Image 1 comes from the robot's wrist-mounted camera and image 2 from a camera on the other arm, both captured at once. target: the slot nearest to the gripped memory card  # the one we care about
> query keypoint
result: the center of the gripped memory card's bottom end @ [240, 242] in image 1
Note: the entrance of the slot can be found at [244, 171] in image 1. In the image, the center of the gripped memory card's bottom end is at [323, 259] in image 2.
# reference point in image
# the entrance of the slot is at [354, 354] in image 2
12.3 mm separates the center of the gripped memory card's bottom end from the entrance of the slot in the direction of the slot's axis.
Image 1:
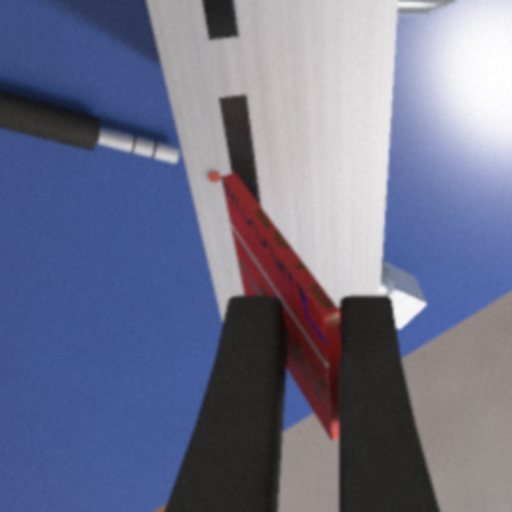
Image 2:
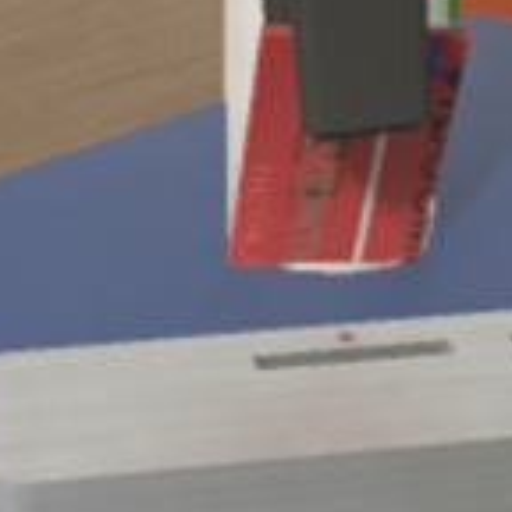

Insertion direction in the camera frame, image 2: [0.01, 0.84, 0.54]
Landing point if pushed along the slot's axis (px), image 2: [320, 347]
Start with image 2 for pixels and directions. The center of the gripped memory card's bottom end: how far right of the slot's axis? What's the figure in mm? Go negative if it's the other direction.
-4.5
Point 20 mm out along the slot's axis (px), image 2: [361, 206]
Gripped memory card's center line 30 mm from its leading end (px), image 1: [328, 372]
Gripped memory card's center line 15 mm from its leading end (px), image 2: [342, 157]
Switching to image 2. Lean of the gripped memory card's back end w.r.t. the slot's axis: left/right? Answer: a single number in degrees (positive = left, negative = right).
-7
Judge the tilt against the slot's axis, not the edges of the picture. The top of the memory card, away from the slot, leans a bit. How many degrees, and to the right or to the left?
7° to the right
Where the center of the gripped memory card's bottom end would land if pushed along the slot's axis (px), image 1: [230, 193]
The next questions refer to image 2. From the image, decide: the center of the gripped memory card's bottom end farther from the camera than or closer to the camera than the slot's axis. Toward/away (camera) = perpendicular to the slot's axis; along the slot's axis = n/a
Farther
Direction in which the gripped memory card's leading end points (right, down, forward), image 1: [-0.47, -0.65, 0.60]
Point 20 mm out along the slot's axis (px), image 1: [262, 254]
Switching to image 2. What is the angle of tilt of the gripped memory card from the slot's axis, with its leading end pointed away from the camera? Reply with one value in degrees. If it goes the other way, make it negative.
+13
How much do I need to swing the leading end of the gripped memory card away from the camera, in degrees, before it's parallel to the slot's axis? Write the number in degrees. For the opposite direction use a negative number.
-13
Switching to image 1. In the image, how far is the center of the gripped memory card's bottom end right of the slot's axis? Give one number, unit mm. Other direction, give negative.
-2.9
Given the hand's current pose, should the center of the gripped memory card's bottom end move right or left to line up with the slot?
Right
